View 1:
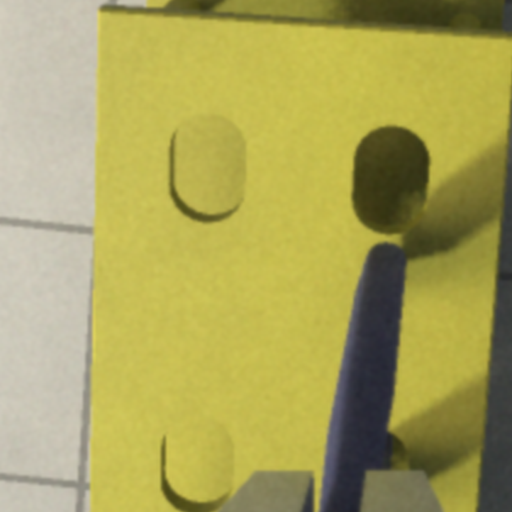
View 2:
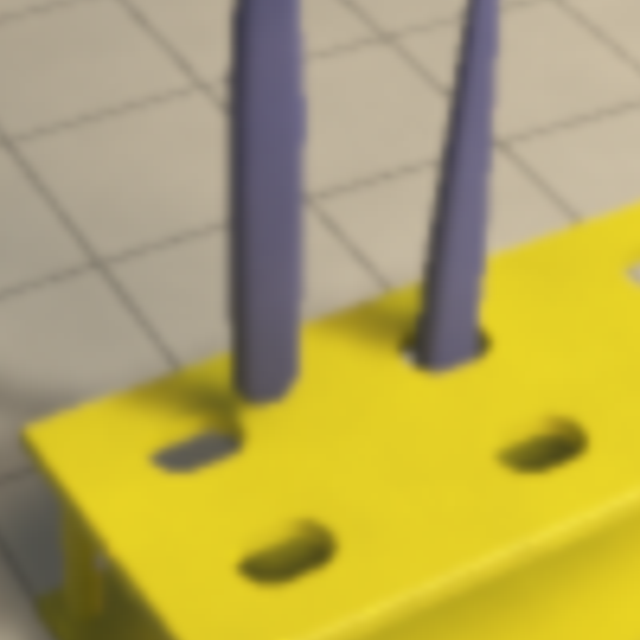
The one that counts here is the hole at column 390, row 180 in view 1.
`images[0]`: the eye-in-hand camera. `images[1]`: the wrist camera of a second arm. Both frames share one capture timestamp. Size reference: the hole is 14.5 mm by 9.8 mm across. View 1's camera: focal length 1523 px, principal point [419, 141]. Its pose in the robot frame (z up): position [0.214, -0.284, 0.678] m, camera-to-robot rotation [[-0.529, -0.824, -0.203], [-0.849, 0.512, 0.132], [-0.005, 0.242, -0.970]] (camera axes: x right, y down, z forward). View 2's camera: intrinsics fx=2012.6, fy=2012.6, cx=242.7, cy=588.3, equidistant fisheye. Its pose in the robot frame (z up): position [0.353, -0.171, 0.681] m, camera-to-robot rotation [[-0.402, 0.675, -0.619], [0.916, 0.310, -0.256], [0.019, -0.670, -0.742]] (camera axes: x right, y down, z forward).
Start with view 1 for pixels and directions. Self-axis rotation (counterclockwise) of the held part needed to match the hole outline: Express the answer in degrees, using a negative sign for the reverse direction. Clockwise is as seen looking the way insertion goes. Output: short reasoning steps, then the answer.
Across its leading end, its midline runs from [370, 266] to [393, 273]
Matched to the hole, that would run from [369, 269] to [394, 270]
So it's rolled about 13° clockwise
So: 13
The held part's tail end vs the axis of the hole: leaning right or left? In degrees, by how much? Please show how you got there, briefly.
Leading end at [382, 269]
50 mm back along its center line: [359, 422]
If it were straight, that would be at [366, 440]
The difference has a component of 8.7 px left
At about 10.57 px/mm, that's 8.7 / 10.57 = 0.8 mm
Its tail end leans asin(0.8 / 50) = 1° that way, so its leading end points right
So: Left, 1 deg
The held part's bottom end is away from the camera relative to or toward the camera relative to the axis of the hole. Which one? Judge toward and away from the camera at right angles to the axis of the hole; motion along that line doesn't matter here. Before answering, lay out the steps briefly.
View 1: leading end at [382, 269], hole at [390, 180]
View 2: leading end at [265, 397], hole at [195, 442]
Let g be the gap along the axis, d the offset away from view 1's camera, and s the offset to the right in view 1
s ≈ -0.1 mm
In view 1 it looks 11.3 mm out along the axis: 0.27 g + 0.96 d = 11.3
In view 2 it looks 6.3 mm out along the axis: 0.72 g + 0.33 d + 0.61 s = 6.3
Solving: g = 3.9 mm, d = 10.7 mm
So: Away
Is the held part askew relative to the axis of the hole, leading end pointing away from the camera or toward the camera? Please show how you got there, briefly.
Leading end at [382, 269]
50 mm back along its center line: [359, 422]
If it were straight, that would be at [366, 440]
The difference has a component of 17.8 px toward the camera
At about 9.76 px/mm, that's 17.8 / 9.76 = 1.8 mm
Its tail end leans asin(1.8 / 50) = 2° that way, so its leading end points away from the camera
So: Away
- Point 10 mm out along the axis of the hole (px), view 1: [388, 202]
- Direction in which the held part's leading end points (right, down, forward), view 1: [0.02, -0.20, 0.98]
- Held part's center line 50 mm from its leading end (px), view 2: [266, 100]
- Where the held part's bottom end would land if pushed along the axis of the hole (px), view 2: [264, 417]
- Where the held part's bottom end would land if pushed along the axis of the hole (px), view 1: [382, 260]
